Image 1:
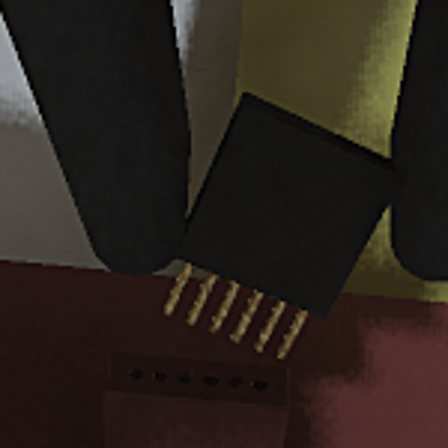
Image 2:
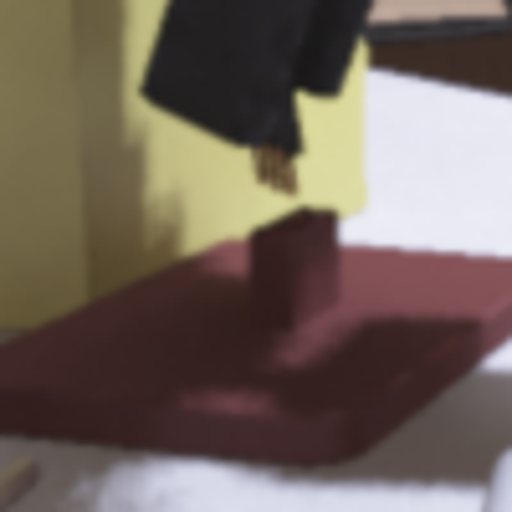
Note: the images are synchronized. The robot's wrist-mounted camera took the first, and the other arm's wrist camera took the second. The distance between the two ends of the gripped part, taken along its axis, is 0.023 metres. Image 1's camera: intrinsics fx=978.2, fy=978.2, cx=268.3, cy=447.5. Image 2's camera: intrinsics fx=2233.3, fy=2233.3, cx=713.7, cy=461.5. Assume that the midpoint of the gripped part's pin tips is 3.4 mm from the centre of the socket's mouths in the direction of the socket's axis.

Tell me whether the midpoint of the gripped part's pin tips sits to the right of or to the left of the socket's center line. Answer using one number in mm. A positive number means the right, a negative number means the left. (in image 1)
2.3
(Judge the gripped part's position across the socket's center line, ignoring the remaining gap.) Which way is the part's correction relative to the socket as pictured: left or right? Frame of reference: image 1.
Left
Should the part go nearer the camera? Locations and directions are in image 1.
Yes
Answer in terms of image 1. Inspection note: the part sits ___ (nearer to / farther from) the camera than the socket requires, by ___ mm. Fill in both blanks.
Farther from, 3.3 mm
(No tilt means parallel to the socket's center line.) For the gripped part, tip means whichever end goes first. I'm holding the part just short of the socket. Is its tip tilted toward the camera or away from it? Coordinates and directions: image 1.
Toward the camera.
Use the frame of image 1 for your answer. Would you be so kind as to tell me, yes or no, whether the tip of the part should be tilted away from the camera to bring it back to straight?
Yes
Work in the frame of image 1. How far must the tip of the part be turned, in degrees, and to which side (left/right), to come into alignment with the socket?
19 degrees, right
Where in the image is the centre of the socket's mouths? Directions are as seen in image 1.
[198, 379]
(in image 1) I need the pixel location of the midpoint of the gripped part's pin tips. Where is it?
[224, 335]
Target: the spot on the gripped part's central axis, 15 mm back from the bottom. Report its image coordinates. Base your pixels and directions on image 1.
[288, 207]
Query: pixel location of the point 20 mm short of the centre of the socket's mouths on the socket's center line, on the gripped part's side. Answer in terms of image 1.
[209, 224]
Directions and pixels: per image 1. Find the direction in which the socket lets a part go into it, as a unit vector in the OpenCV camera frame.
[-0.10, 0.63, 0.77]
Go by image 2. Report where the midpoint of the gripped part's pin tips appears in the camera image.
[279, 191]
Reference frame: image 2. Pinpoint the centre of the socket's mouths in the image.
[294, 218]
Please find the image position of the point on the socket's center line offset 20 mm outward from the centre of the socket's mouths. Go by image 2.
[290, 82]
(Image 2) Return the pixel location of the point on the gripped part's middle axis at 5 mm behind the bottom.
[273, 158]
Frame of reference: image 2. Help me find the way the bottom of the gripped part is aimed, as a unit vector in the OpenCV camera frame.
[0.17, 0.98, -0.08]
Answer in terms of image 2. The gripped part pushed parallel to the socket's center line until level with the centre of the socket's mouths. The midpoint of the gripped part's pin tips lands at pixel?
[279, 213]
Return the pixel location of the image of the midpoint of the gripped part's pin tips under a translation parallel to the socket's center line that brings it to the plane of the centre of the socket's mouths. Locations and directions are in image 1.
[222, 358]
